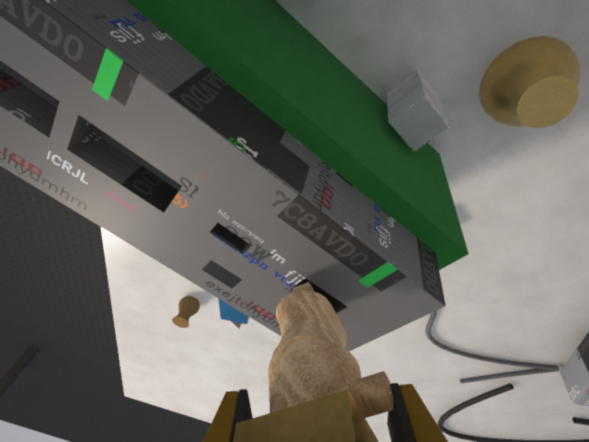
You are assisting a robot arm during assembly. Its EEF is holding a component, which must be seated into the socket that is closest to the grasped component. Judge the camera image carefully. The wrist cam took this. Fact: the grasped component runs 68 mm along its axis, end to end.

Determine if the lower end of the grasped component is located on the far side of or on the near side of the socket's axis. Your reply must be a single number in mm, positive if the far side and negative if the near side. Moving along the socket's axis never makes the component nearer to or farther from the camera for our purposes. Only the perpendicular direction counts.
-1.0
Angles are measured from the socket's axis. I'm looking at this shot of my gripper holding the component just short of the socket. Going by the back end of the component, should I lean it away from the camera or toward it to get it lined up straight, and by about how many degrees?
Away from the camera, 14°
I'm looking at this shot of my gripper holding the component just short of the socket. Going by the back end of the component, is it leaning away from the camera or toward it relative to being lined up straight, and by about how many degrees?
Toward the camera, 14°
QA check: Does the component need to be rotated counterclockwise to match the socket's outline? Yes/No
Yes
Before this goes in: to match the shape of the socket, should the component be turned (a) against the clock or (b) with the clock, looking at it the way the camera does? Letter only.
a
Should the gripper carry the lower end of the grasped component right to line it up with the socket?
yes
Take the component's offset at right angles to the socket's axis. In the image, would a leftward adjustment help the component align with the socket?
No
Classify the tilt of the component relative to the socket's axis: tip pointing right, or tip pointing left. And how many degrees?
left, 9°
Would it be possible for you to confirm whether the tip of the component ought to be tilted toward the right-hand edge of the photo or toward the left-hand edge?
It ought to be tilted toward the right-hand edge.
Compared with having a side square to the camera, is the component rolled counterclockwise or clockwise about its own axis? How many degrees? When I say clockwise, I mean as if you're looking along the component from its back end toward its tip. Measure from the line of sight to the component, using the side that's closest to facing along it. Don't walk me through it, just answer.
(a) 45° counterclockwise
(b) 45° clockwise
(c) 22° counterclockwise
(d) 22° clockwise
c
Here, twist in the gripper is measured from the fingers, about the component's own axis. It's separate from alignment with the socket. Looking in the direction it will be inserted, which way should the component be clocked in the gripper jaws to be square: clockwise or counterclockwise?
Clockwise
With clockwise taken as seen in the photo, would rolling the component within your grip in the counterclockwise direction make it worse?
Yes
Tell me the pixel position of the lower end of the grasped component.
(310, 301)
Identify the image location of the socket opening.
(319, 298)
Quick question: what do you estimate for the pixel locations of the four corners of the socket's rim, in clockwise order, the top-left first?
(291, 289), (305, 278), (347, 306), (331, 316)
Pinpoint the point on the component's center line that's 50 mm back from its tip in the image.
(317, 426)
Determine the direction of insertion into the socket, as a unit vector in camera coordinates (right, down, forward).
[0.18, -0.62, 0.77]
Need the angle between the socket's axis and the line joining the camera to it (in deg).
51°
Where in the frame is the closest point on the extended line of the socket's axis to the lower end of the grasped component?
(318, 304)
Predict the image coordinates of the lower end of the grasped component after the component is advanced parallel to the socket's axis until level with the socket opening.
(312, 295)
